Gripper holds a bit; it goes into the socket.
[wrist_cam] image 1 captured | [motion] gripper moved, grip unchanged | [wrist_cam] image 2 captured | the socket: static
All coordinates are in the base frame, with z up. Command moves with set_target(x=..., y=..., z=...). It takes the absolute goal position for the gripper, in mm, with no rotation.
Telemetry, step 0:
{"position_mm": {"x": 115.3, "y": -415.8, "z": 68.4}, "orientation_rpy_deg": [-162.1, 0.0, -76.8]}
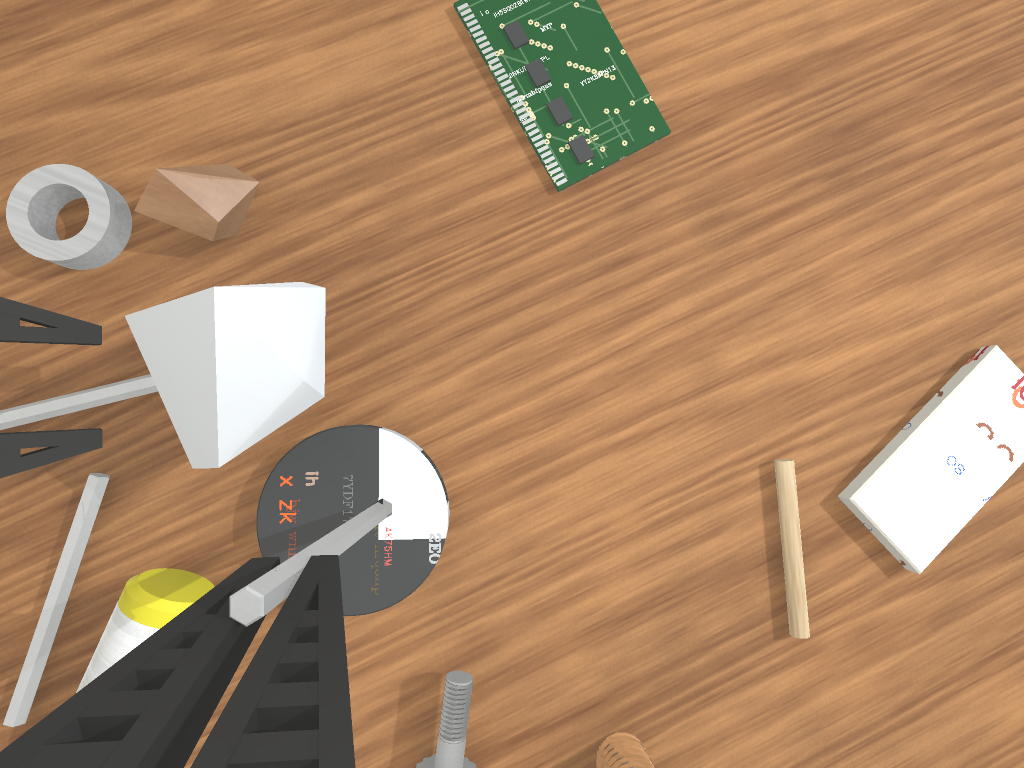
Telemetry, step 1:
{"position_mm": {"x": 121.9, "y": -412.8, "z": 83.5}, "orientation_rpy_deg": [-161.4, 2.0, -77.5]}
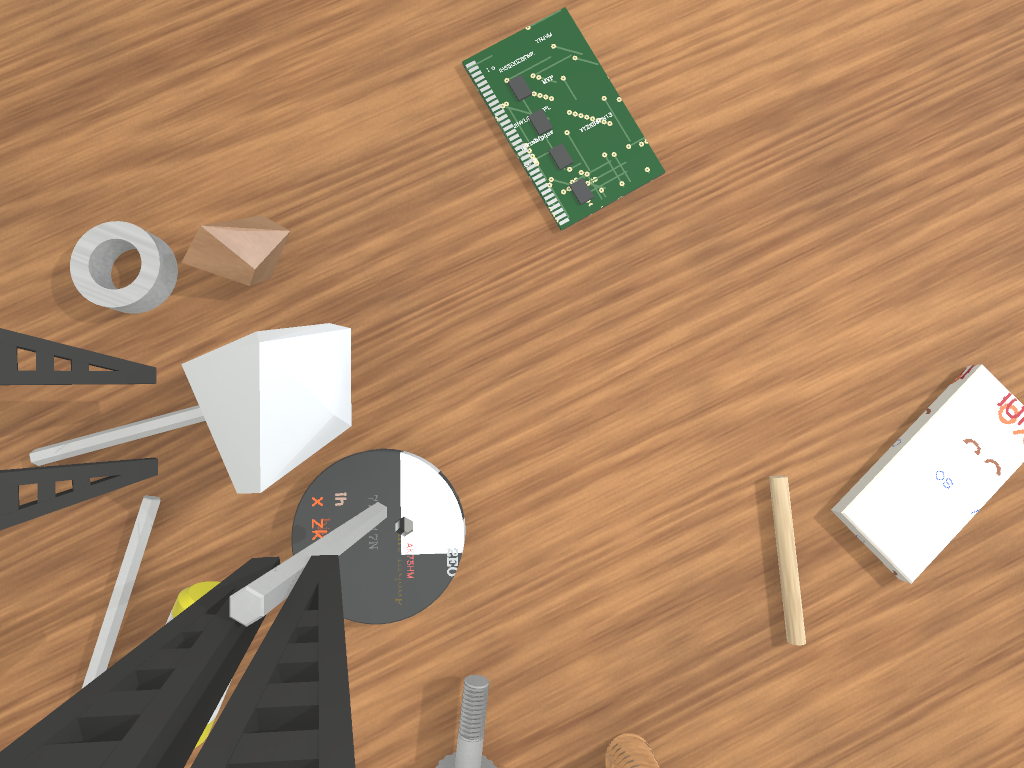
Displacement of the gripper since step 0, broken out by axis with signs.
{"x": 6.6, "y": 3.0, "z": 15.1}
